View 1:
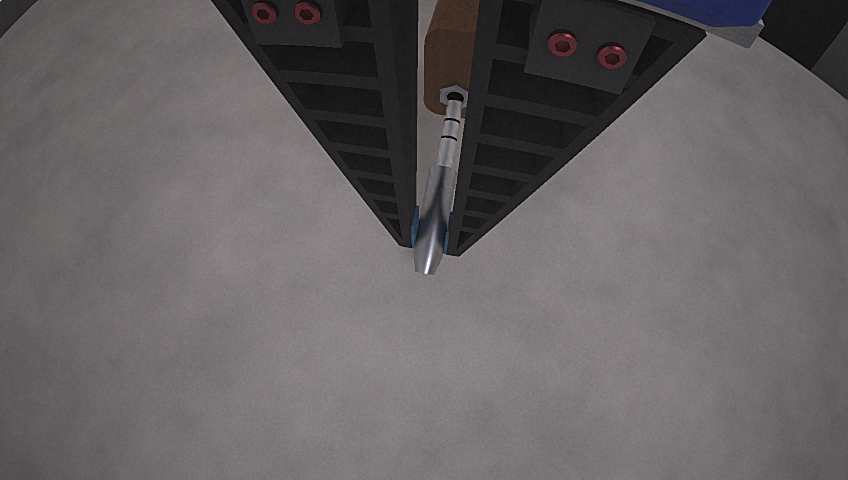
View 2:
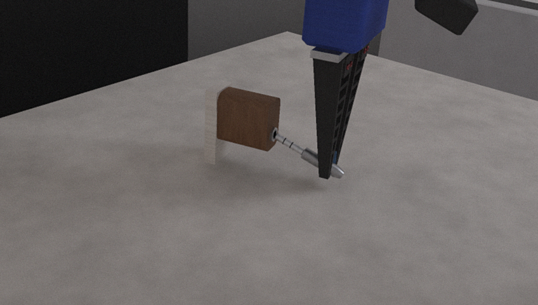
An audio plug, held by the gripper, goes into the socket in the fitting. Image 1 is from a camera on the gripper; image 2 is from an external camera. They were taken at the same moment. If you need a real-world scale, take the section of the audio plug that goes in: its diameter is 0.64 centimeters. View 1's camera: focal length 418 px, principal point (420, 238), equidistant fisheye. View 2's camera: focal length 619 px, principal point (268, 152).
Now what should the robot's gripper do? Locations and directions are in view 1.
Swing the audio plug's tail end 19° towards the camera, pivoting on its tip. Shift the audio plug 1.1 mm towards the camera. Then push it straight in.
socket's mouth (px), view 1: (455, 97)
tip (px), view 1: (455, 101)
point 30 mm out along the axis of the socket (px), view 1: (443, 155)
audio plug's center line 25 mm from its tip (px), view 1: (445, 158)
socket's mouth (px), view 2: (274, 134)
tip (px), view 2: (275, 135)
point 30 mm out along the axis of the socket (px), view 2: (305, 142)
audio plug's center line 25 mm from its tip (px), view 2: (299, 149)
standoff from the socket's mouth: 0.9 mm
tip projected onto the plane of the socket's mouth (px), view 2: (274, 135)
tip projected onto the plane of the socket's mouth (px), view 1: (456, 99)
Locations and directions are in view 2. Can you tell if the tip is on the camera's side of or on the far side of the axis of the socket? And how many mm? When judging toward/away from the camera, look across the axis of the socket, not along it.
0.8 mm to the far side
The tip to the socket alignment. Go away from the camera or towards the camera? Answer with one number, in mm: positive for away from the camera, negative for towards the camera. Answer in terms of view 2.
-0.8
